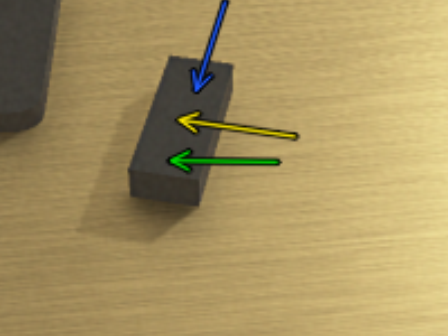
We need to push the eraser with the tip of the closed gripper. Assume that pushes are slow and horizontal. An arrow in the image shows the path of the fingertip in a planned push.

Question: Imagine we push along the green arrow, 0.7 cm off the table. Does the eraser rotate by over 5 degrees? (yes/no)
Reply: yes

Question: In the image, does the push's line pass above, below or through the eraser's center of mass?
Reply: Below it

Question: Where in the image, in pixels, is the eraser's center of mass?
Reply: (183, 127)

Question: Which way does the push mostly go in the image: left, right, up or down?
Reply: left
